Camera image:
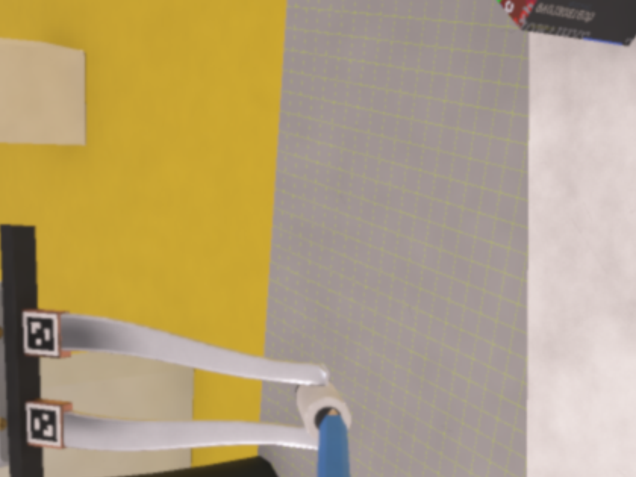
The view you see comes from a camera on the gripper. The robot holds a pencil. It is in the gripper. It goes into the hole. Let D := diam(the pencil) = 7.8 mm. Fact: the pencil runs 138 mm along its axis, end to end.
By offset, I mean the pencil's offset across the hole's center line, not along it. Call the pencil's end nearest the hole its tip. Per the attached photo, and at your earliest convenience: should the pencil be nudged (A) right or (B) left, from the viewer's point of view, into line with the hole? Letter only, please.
B
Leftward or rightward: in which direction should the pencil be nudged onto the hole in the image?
Leftward
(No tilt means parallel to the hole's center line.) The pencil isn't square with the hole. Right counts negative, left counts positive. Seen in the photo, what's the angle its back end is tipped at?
6°
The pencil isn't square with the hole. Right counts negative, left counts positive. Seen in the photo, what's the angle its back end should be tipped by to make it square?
-6°
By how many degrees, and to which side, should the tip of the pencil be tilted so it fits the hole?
6° to the left
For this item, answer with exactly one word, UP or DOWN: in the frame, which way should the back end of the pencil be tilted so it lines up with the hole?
UP
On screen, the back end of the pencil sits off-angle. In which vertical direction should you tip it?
Up
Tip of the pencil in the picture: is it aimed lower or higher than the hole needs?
higher
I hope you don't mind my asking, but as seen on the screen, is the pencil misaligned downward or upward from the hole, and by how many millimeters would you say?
Upward, 4.5 mm
